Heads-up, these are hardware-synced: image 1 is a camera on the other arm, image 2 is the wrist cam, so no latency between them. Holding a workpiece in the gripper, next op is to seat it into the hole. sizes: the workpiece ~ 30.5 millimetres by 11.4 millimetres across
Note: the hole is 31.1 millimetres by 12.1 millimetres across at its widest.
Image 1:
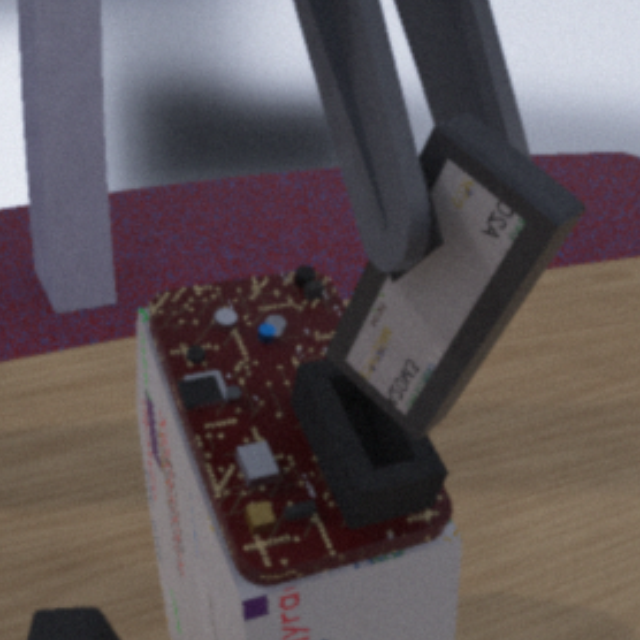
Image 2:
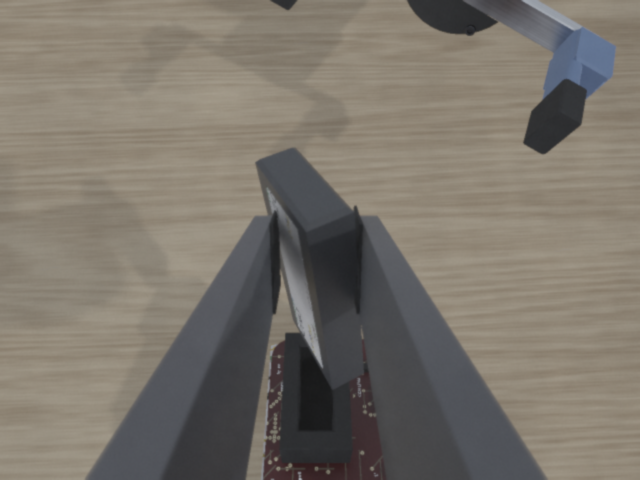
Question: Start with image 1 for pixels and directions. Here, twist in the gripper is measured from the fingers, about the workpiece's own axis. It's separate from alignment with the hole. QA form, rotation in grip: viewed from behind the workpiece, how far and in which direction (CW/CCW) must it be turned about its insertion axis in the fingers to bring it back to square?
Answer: 26.4° CW
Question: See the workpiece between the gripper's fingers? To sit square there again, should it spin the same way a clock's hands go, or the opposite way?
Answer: It should spin the same way as a clock's hands, by 26.4°.
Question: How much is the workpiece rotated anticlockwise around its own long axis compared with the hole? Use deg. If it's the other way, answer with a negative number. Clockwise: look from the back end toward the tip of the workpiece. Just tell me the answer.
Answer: 26.6
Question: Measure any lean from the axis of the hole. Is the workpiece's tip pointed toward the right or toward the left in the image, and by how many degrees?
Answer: Toward the left, 7.8°
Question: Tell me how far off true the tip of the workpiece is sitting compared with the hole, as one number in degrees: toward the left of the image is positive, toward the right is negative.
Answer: 7.8°
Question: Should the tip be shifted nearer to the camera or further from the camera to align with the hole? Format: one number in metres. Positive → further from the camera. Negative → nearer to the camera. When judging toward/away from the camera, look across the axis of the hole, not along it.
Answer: 0.0069
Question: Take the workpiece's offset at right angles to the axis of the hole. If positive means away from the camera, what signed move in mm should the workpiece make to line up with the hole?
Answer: +6.9 mm
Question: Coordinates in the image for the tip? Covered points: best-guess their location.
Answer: x=383, y=389
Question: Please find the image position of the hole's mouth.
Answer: x=371, y=415
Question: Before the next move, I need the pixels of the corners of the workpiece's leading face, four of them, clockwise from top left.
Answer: x=329, y=359, x=352, y=343, x=437, y=419, x=415, y=438
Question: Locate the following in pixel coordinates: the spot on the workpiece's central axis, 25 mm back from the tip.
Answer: x=422, y=321
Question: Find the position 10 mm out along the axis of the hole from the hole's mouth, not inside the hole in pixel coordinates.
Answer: x=379, y=390
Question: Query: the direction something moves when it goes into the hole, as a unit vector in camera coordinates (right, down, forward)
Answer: [-0.26, 0.64, 0.72]
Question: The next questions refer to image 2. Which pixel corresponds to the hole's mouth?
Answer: x=316, y=385
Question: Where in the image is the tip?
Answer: x=326, y=347
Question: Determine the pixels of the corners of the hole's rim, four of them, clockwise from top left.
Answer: x=300, y=346, x=331, y=346, x=333, y=429, x=298, y=429
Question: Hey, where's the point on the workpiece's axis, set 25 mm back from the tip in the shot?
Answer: x=319, y=302
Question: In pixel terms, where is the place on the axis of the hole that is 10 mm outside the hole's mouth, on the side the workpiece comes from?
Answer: x=316, y=373
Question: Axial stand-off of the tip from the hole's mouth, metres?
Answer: 0.0182 m
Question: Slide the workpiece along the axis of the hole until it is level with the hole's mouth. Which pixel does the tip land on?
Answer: x=325, y=369
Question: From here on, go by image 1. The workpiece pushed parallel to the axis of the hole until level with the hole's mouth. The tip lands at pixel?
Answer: x=368, y=436
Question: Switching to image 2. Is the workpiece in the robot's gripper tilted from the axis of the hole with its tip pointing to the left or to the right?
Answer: right
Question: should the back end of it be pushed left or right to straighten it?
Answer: right
